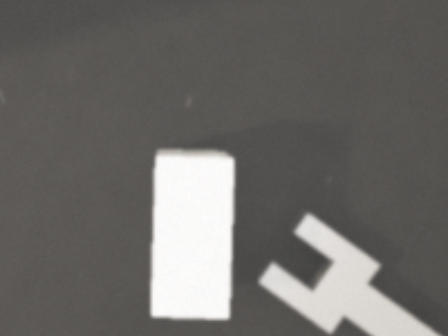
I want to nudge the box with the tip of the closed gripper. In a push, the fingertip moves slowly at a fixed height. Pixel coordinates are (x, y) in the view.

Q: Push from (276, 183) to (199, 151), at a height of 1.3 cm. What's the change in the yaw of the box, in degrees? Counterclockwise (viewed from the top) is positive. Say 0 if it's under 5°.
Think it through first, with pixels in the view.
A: In the view, it goes mostly left.
The center of mass is at (190, 227).
The push's line passes above the center of mass.
Pushing left, above the center of mass, turns it counterclockwise.
Answer: 34
